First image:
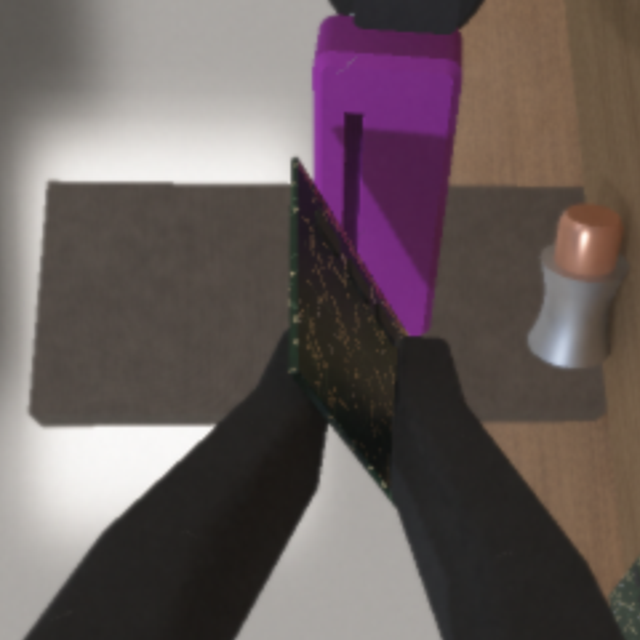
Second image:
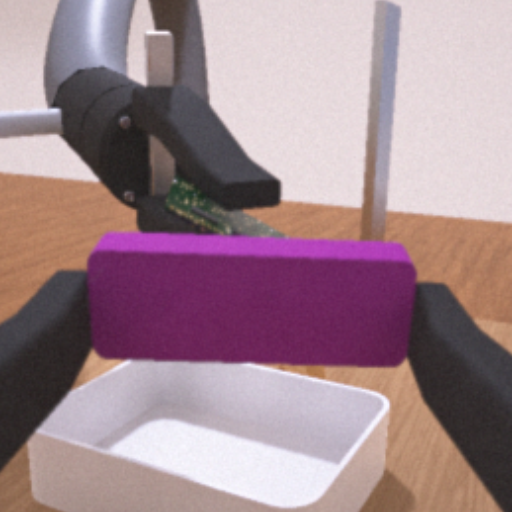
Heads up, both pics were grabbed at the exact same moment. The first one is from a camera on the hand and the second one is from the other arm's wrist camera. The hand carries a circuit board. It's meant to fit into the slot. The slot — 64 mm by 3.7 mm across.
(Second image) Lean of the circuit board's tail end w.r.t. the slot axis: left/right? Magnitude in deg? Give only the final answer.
left, 5°
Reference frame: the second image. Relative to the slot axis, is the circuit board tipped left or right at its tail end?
left
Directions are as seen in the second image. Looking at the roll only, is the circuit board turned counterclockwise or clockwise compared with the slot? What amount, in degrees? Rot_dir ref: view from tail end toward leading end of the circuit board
counterclockwise, 28°
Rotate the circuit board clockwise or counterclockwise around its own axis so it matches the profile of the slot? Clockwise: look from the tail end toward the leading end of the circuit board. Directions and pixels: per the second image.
clockwise
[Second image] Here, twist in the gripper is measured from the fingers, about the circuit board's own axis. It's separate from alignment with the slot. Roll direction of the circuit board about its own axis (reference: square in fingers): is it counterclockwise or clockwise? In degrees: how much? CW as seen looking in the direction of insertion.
counterclockwise, 28°
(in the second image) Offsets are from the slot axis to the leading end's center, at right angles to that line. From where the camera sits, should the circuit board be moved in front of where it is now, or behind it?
in front
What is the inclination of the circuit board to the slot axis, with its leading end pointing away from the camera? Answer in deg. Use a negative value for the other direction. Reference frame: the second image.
-6
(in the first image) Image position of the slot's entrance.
(350, 230)
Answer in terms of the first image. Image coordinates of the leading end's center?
(360, 262)
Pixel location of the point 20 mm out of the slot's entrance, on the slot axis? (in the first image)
(344, 290)
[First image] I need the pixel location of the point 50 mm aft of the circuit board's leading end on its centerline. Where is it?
(373, 430)
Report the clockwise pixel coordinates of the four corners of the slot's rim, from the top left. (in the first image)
(345, 113), (363, 114), (354, 323), (340, 322)
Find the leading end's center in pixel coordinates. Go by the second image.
(260, 258)
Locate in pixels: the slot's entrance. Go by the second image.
(268, 266)
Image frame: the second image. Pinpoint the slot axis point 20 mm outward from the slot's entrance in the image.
(268, 241)
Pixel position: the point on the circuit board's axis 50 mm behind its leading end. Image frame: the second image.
(250, 223)
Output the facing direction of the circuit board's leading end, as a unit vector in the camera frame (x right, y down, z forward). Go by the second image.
[0.11, 0.30, -0.95]
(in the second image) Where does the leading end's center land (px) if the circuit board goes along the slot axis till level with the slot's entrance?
(259, 275)
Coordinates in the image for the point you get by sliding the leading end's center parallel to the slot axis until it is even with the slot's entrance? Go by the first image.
(363, 223)
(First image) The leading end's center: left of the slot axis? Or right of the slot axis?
right
